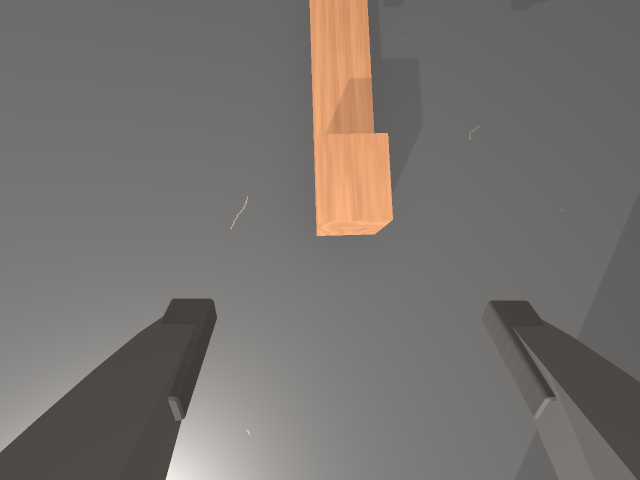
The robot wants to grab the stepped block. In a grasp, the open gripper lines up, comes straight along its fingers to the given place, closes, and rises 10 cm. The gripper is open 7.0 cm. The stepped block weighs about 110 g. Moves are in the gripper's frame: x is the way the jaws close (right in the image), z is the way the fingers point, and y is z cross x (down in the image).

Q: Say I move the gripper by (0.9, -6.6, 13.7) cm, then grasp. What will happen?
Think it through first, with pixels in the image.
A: Open fingertips: (282, 7) and (425, 10)
Their height above the table: 7.8 cm
Way in: clear.
Between the pads: nothing. They close 5.3 cm to the side of it.
Answer: The fingers miss it, and close on air.

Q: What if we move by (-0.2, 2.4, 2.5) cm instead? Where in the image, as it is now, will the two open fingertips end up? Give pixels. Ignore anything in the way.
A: (236, 308) and (433, 309)

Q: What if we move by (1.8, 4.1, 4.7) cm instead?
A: (296, 302) and (455, 303)

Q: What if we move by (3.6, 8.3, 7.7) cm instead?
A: (330, 320) and (451, 320)

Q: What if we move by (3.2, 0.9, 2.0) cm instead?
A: (333, 286) and (546, 288)
